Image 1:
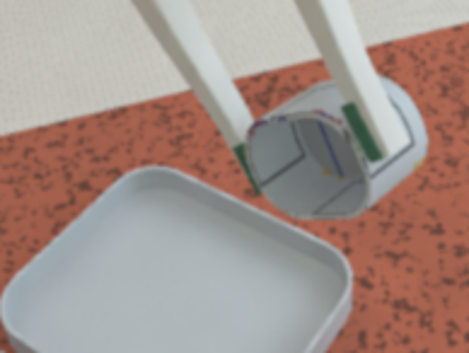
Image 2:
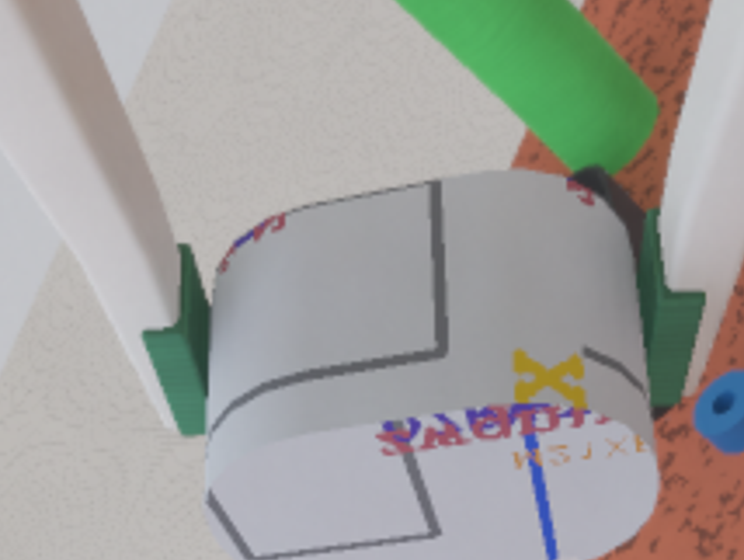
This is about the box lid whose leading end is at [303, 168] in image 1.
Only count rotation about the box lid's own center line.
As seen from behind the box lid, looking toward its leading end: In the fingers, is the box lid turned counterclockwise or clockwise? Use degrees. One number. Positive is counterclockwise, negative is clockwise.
8
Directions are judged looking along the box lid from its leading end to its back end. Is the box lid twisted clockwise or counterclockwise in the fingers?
Clockwise
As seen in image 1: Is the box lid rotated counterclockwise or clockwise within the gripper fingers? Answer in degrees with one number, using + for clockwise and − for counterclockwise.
8
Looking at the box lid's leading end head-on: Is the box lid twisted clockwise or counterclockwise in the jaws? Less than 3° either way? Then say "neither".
Clockwise
